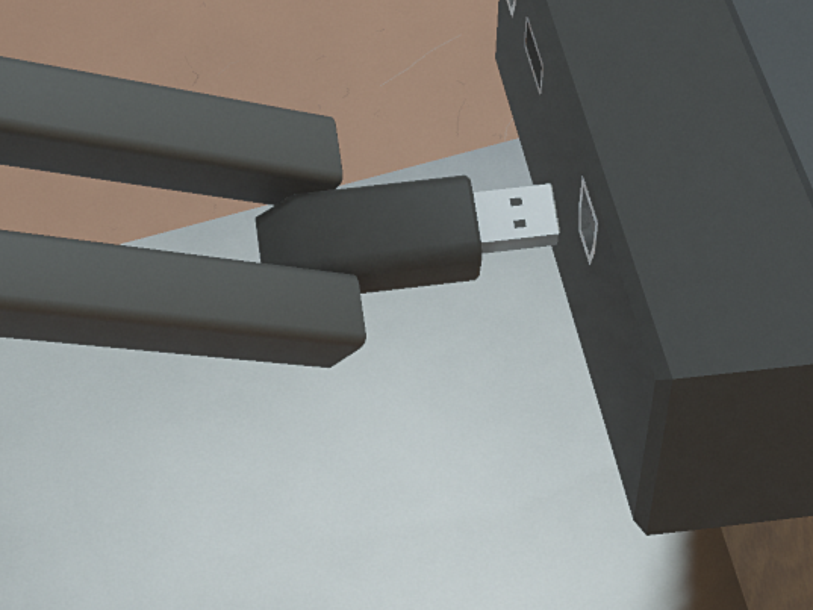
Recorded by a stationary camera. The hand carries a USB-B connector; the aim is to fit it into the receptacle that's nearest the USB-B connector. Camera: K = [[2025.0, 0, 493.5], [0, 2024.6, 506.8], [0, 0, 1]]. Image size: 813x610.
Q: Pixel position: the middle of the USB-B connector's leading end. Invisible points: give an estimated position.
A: (553, 218)
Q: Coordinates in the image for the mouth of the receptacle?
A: (587, 223)
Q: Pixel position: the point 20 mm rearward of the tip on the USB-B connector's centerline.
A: (420, 233)
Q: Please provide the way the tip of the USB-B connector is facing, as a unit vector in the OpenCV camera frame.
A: [0.99, -0.13, 0.11]
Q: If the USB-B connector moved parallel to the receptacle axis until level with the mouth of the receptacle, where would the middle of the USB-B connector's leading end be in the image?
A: (600, 214)
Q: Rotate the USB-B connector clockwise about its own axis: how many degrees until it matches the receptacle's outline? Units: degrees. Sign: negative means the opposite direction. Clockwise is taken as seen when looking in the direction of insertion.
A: -24.0
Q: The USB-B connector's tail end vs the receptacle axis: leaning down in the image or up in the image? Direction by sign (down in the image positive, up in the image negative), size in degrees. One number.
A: 1.2
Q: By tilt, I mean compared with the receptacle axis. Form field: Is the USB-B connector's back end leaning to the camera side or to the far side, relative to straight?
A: The back end leans 2.7° to the far side.
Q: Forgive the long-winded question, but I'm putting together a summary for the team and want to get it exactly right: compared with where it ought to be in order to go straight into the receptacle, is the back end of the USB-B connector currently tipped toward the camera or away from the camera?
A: Away
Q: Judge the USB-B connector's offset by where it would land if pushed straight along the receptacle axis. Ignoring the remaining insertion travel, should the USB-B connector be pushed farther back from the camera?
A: Yes.
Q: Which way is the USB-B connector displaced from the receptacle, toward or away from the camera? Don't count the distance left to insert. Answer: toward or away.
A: toward
